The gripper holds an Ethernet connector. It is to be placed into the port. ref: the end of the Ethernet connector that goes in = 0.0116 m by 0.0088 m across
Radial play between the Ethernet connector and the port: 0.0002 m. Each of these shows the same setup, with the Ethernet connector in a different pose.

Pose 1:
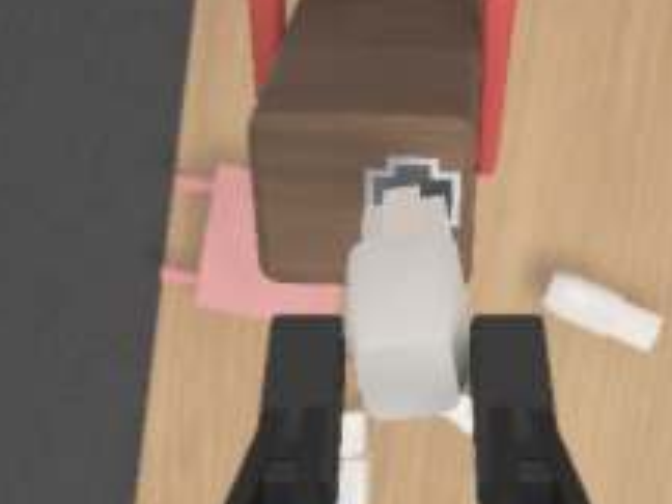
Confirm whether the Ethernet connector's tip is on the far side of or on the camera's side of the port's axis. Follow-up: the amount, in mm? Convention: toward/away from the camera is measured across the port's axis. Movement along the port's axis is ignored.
1.5 mm to the camera's side
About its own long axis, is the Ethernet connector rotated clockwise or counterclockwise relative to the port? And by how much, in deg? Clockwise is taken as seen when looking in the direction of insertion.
10° counterclockwise
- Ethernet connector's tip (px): (407, 220)

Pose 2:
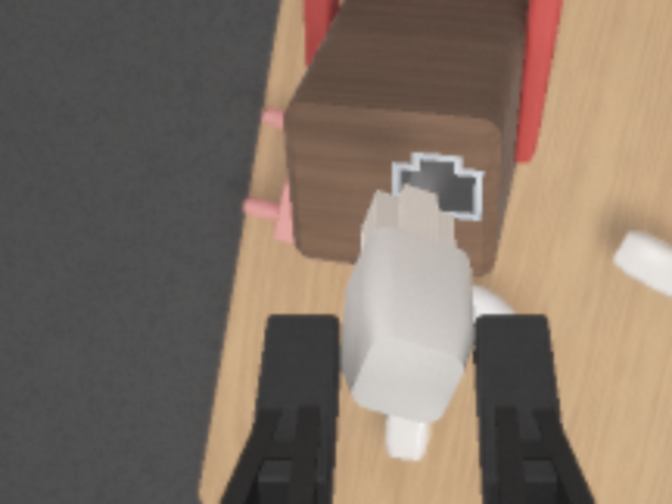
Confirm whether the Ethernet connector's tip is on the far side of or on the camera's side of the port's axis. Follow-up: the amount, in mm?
4.8 mm to the camera's side
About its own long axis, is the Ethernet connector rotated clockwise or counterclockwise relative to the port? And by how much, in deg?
20° clockwise
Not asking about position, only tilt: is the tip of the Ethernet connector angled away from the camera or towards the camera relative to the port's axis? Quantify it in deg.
7° away
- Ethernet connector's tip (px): (407, 220)

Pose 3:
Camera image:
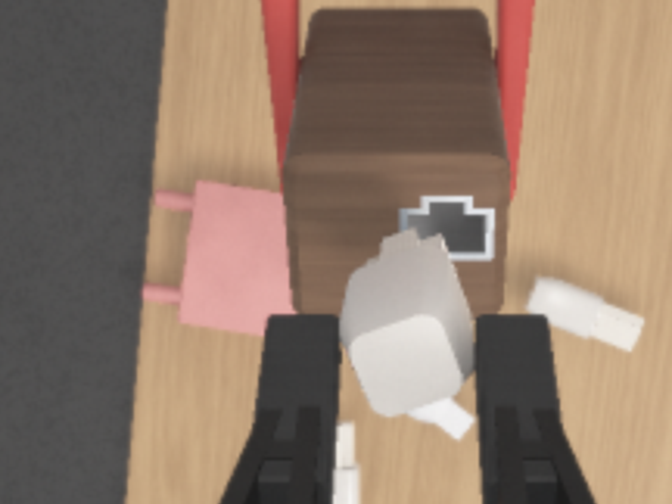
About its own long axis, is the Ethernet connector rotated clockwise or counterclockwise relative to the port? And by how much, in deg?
21° counterclockwise
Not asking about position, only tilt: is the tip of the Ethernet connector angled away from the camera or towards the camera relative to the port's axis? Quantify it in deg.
15° away
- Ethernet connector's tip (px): (411, 266)

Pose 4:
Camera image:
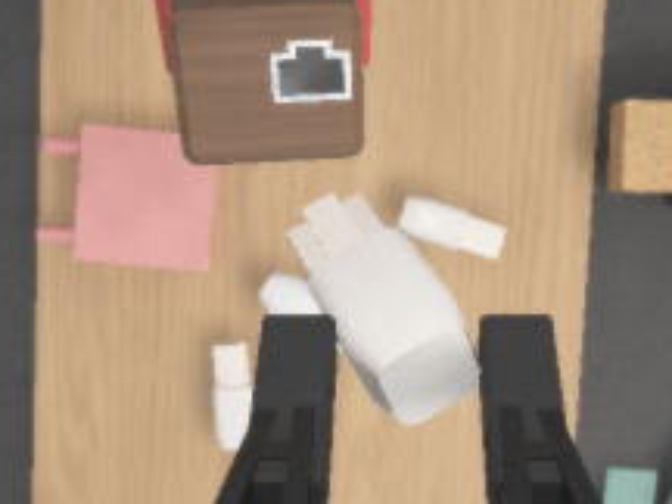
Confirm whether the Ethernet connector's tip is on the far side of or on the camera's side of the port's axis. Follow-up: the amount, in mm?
0.0 mm
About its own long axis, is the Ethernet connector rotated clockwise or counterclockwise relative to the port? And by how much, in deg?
21° counterclockwise
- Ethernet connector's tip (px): (331, 229)

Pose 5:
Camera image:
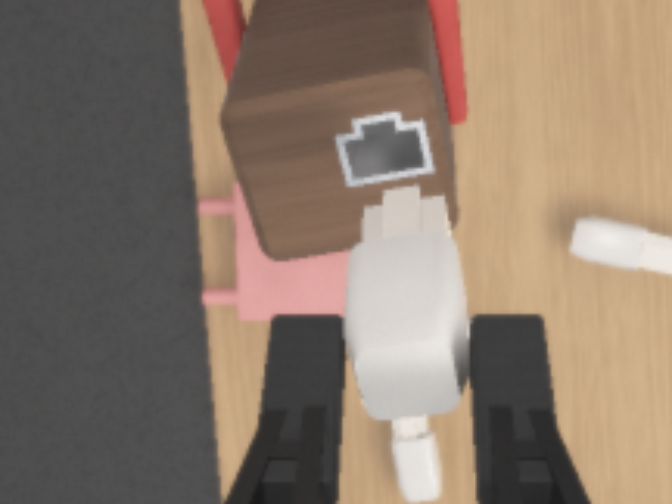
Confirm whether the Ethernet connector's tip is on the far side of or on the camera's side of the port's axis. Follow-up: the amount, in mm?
0.6 mm to the camera's side
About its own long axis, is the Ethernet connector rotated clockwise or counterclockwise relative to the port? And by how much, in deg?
1° clockwise
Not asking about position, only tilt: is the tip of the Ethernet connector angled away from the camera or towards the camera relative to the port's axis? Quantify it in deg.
0°
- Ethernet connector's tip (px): (407, 220)

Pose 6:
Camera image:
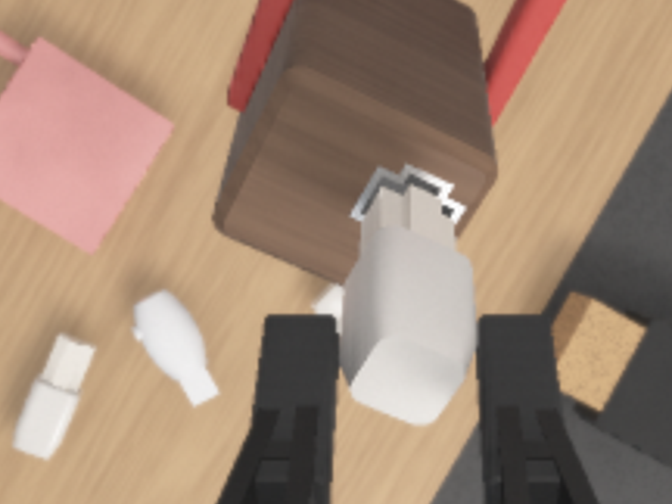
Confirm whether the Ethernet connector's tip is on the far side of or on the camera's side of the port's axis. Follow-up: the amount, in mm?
0.0 mm
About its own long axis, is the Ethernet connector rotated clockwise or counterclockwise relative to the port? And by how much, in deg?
0°
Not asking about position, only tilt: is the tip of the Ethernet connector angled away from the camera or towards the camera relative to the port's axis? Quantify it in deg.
0°
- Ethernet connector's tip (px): (407, 220)

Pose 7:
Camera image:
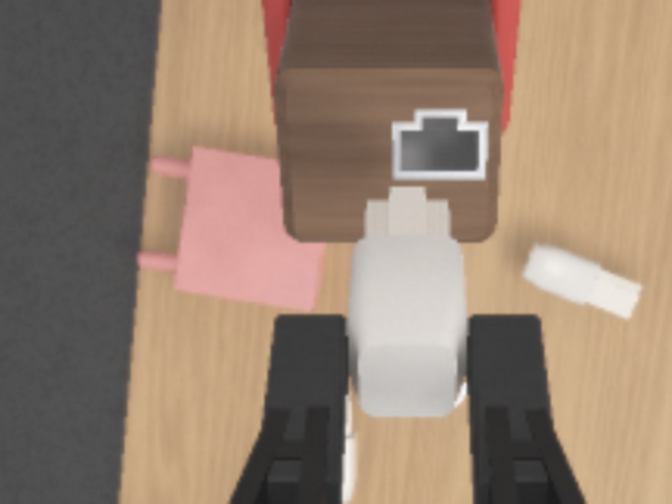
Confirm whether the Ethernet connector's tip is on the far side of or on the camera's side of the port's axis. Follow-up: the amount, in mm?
3.4 mm to the far side
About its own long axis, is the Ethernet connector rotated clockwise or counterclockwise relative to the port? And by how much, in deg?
0°
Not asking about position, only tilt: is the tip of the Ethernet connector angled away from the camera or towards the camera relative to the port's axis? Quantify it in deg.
0°
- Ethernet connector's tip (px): (407, 220)

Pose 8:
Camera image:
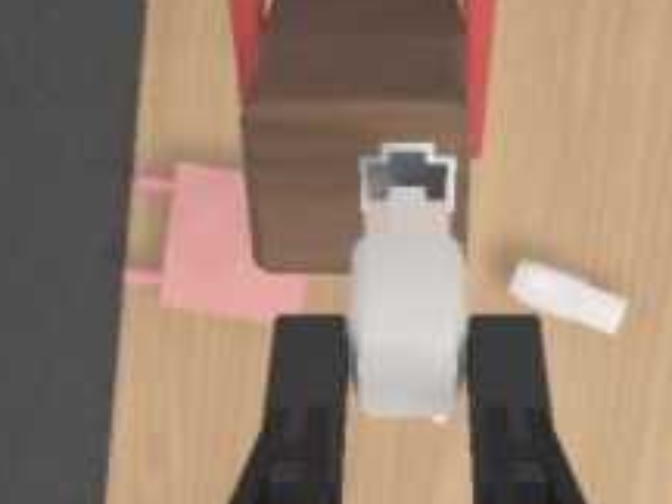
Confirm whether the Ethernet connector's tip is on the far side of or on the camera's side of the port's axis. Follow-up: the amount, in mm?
0.0 mm
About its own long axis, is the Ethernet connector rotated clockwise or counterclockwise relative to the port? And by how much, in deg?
0°
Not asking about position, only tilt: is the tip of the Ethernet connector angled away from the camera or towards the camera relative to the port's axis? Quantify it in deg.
0°
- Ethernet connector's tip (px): (407, 220)
